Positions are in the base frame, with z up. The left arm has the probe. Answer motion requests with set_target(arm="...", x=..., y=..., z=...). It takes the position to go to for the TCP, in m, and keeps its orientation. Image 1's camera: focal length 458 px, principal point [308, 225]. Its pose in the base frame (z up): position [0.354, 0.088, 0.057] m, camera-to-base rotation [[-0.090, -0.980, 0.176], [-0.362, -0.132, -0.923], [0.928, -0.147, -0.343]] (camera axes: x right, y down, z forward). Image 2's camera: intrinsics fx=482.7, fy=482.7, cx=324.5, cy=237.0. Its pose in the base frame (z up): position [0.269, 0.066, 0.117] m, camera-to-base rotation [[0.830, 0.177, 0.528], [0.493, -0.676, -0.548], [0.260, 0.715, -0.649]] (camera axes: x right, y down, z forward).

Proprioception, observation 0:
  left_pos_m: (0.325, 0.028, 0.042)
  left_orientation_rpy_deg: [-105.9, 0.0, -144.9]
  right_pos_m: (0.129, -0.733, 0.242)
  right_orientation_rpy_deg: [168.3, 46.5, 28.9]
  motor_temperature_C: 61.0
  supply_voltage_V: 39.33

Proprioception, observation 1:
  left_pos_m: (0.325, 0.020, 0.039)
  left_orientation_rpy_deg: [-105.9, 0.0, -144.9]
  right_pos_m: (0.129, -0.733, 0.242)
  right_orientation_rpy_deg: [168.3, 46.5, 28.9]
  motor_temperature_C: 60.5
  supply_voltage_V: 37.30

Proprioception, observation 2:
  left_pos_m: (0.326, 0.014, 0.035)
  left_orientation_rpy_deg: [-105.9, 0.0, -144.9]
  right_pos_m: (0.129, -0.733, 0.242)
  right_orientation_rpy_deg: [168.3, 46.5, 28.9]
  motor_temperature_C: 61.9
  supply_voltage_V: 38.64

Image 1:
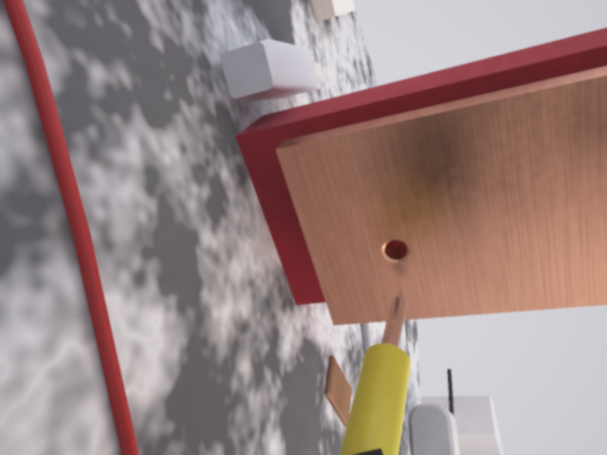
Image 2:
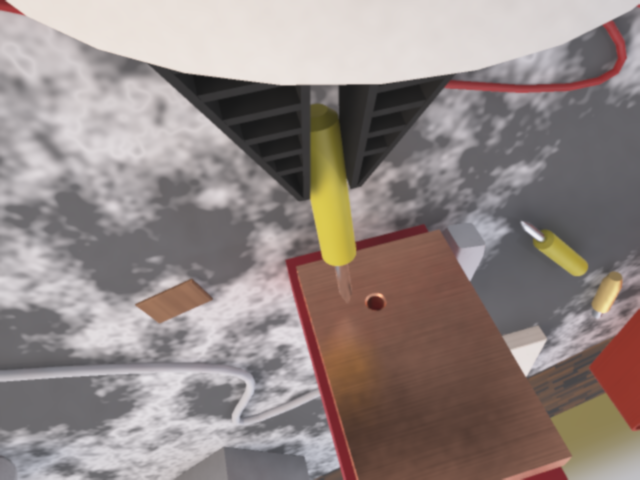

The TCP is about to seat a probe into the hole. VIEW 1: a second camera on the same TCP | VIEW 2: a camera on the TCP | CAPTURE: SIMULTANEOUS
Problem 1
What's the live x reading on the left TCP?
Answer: 0.326 m
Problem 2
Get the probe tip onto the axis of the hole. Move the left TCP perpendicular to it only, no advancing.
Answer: set_target(arm="left", x=0.333, y=0.019, z=0.035)
